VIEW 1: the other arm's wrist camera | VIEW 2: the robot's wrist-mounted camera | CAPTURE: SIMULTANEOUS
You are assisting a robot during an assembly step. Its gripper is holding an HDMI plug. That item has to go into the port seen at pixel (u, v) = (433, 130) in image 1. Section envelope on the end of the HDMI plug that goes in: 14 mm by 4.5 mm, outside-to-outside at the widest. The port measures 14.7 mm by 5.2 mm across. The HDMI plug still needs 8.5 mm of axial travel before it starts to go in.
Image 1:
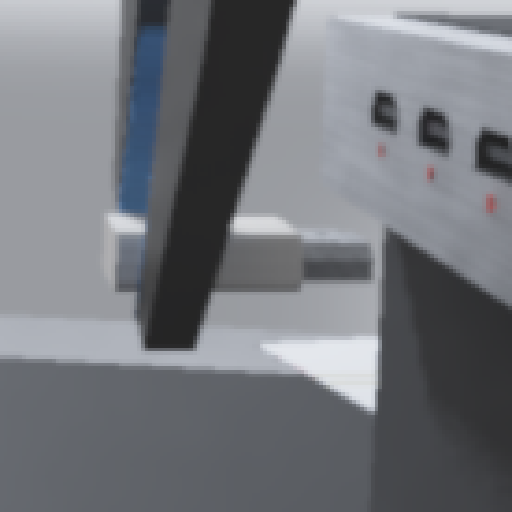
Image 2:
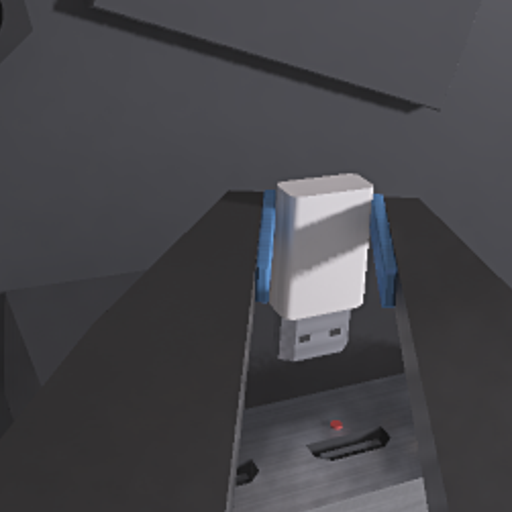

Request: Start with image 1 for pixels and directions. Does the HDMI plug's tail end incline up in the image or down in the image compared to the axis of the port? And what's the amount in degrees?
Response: 0 degrees
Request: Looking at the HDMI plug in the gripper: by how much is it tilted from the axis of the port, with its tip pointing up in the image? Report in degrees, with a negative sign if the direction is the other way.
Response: 0
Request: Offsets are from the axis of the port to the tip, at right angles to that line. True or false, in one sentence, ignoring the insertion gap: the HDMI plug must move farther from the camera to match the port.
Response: False, it must not move farther from the camera.
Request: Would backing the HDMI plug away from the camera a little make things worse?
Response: Yes
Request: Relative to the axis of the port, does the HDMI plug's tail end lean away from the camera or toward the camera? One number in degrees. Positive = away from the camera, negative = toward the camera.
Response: 0
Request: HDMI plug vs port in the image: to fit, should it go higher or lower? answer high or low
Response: high
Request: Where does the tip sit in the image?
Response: (360, 254)
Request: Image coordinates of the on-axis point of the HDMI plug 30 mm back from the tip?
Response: (122, 252)
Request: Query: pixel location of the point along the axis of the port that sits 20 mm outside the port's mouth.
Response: (275, 127)
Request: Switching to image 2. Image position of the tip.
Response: (312, 350)
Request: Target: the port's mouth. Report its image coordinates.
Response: (351, 444)
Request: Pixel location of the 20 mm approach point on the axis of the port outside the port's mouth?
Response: (361, 335)
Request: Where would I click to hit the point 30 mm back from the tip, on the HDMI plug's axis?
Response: (325, 193)
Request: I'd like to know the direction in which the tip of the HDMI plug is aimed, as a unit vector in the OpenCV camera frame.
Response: [-0.07, 0.98, 0.21]
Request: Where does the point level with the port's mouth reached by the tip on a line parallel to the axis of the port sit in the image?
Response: (308, 393)
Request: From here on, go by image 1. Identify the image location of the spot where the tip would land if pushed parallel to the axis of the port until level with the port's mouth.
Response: (427, 255)
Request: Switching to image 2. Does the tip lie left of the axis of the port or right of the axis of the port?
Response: left
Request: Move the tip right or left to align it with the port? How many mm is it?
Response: right, 8 mm
